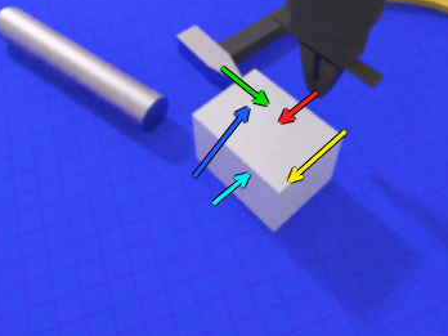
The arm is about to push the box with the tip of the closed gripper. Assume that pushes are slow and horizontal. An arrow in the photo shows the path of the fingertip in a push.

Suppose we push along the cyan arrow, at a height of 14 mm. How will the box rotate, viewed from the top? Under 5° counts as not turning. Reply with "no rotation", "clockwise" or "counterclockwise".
no rotation
